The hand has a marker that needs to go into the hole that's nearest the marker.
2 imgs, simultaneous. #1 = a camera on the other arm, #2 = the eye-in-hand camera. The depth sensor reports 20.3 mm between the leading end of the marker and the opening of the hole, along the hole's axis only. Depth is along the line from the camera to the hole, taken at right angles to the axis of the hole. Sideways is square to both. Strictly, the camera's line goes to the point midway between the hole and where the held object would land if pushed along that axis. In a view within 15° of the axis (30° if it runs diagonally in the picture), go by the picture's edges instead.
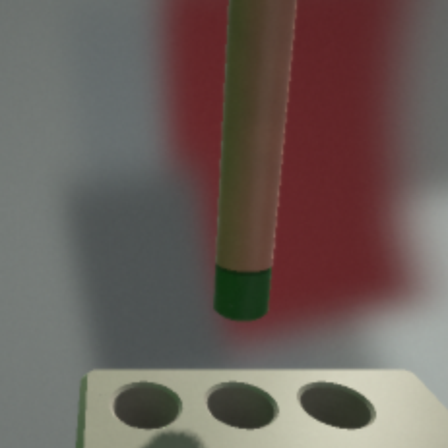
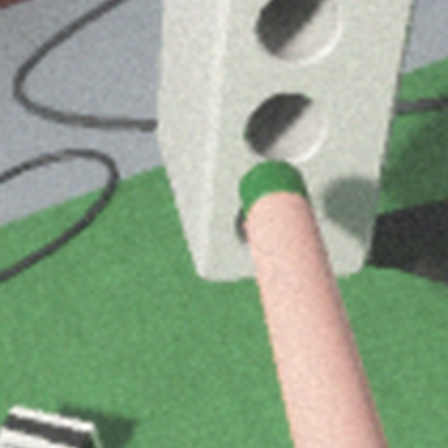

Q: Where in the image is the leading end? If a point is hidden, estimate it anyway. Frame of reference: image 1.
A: (240, 312)
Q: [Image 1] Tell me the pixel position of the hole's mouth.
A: (240, 403)
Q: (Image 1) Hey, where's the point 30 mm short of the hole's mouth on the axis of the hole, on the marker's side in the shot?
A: (257, 289)
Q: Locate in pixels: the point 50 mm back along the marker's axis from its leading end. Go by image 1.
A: (256, 78)
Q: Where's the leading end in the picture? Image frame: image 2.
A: (270, 185)
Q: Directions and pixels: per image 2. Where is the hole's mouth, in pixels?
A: (286, 129)
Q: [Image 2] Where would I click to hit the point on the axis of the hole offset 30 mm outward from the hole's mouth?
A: (325, 208)
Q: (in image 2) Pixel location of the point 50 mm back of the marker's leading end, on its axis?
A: (319, 364)
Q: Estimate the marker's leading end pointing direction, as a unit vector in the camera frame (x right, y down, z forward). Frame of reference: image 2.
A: [0.00, -0.58, 0.81]
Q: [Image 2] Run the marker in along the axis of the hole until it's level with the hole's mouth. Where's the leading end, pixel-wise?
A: (248, 133)
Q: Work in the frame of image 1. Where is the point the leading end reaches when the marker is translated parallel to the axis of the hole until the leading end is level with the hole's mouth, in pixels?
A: (230, 383)
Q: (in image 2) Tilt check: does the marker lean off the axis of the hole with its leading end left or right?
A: right
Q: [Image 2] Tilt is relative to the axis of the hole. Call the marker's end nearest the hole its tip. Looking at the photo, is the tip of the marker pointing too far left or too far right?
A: It's pointing too far right.
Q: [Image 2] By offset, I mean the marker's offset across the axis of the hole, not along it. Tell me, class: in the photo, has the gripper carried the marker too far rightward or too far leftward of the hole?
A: It has carried it too far leftward.
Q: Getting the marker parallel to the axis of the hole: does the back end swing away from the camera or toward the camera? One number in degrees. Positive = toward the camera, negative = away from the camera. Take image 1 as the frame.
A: 3.7
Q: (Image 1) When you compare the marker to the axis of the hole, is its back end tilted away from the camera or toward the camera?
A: away
